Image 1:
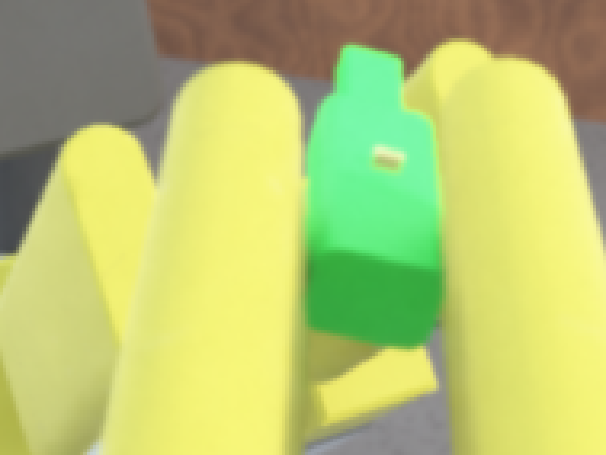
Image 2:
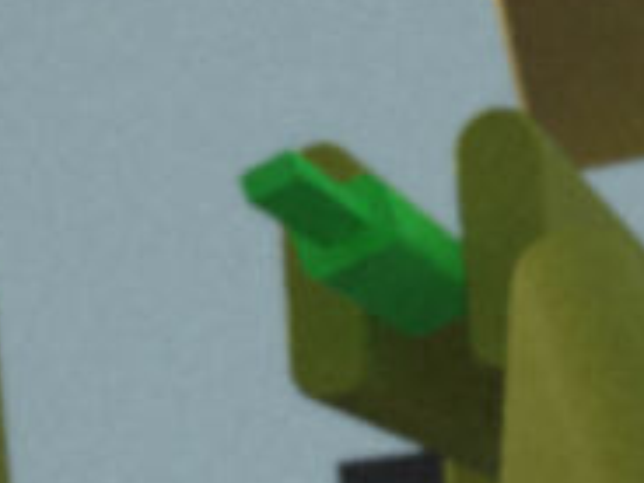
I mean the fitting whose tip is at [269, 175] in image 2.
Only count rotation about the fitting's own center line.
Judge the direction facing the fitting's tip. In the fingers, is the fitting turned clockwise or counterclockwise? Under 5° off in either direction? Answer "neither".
counterclockwise
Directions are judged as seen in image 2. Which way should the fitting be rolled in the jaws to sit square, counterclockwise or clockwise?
clockwise
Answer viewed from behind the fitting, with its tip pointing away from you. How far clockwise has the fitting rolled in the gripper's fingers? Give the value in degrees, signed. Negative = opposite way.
17
